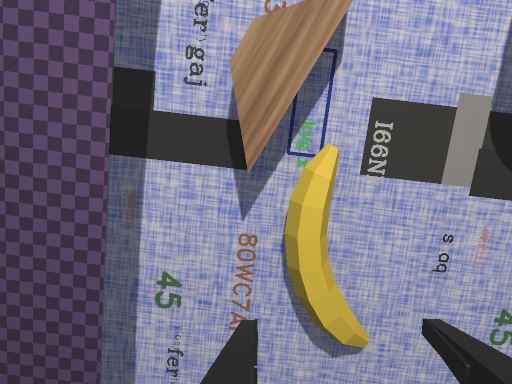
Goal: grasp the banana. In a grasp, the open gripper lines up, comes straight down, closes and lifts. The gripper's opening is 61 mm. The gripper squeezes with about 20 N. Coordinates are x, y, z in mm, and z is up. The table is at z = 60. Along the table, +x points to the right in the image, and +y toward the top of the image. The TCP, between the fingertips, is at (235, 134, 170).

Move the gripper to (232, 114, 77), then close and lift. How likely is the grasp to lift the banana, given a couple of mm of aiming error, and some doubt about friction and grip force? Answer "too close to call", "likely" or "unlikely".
too close to call

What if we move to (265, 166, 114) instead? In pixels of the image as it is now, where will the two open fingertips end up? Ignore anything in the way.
(314, 211) and (429, 211)

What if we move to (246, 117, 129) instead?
(280, 311) and (400, 310)

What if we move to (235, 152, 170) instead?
(257, 282) and (425, 281)

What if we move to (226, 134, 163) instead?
(234, 316) and (389, 316)
